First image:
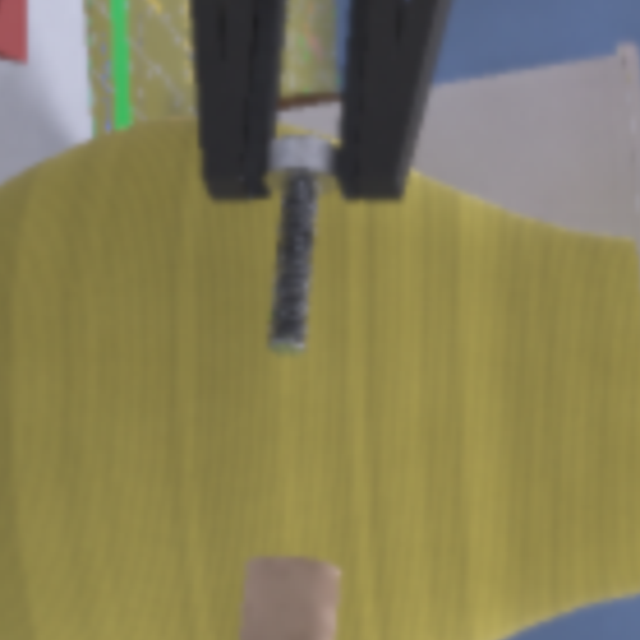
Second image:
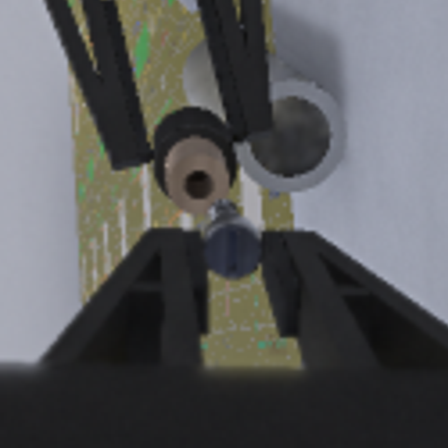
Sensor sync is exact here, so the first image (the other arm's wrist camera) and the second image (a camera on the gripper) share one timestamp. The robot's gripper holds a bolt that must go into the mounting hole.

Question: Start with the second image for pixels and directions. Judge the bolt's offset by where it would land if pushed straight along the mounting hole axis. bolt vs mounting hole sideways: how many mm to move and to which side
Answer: 2 mm, left

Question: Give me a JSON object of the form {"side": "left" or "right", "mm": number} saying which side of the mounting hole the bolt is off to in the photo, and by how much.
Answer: {"side": "right", "mm": 2}

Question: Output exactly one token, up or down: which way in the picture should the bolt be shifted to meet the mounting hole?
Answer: down

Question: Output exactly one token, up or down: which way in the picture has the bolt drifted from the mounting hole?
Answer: up
